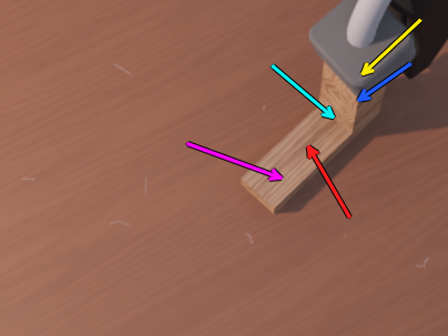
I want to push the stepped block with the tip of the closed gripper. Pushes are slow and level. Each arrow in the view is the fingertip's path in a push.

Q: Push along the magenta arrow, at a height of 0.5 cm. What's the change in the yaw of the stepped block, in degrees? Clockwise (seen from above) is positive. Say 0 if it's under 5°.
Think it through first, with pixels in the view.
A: The push goes from (188, 143) to (280, 177).
In the view, it goes mostly right.
The center of mass is at (337, 107). Projected to the push's height, it's at (334, 122).
The push's line passes below the center of mass.
Pushing right, below the center of mass, turns it counterclockwise.
Answer: -25
